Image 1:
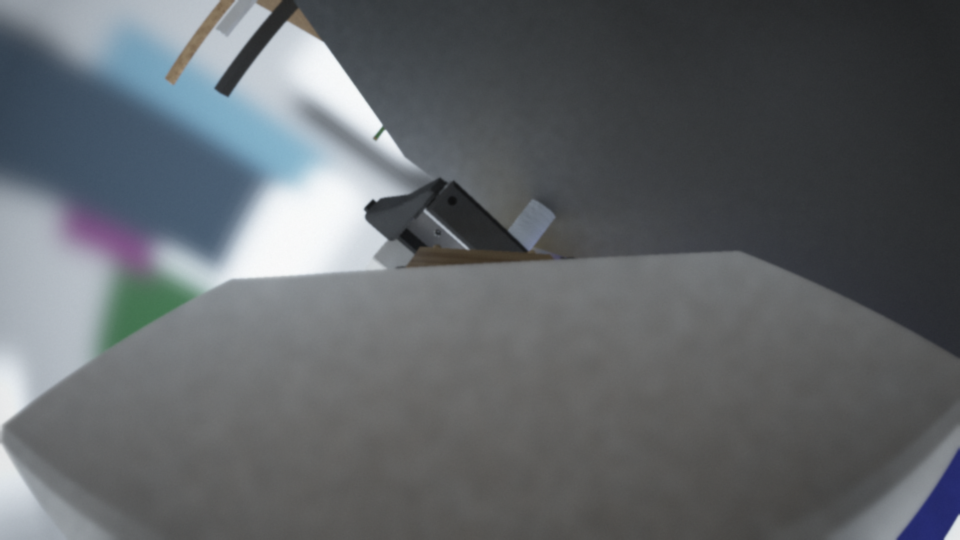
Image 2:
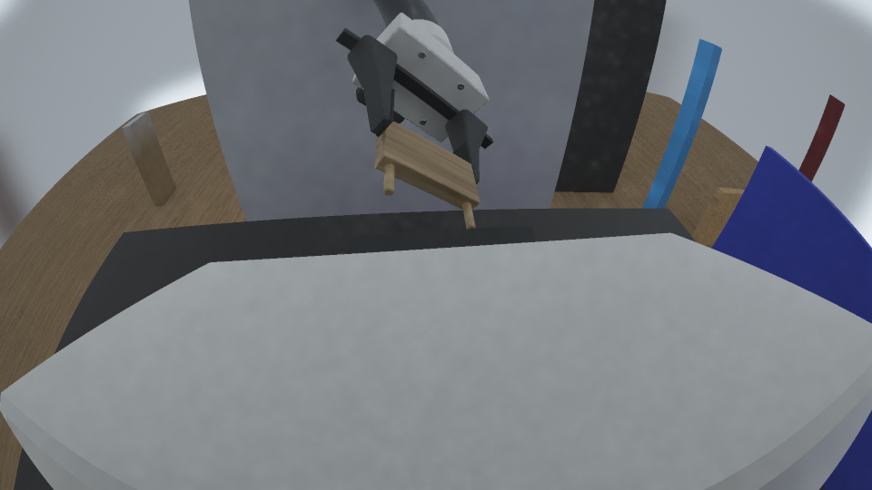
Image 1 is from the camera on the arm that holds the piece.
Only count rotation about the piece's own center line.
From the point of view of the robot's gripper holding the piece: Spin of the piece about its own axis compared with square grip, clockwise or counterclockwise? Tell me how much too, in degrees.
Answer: clockwise, 7°
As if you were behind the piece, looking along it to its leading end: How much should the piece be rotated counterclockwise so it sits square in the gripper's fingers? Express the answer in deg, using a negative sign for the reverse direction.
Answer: +7
